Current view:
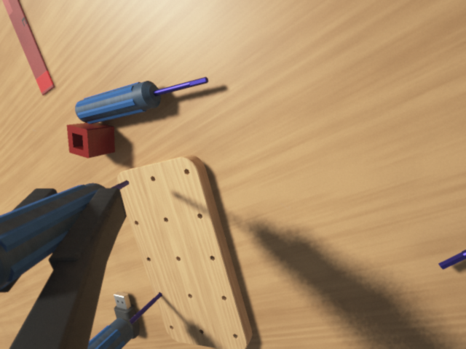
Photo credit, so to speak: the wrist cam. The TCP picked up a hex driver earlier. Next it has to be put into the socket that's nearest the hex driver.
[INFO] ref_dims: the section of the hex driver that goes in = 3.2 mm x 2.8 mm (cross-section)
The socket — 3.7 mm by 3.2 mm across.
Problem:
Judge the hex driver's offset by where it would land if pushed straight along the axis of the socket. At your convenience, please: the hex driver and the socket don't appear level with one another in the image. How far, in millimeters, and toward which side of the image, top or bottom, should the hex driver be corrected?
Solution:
Toward the bottom, 3.3 mm
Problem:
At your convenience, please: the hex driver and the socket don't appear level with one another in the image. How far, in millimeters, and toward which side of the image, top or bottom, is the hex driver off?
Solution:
Toward the top, 3.3 mm
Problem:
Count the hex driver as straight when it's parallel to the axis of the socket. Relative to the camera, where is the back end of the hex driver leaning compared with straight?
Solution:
Toward the camera
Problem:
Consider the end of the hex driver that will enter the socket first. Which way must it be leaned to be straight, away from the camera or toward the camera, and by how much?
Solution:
Toward the camera, 26.9°
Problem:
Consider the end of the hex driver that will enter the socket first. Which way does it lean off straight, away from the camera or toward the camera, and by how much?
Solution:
Away from the camera, 26.9°
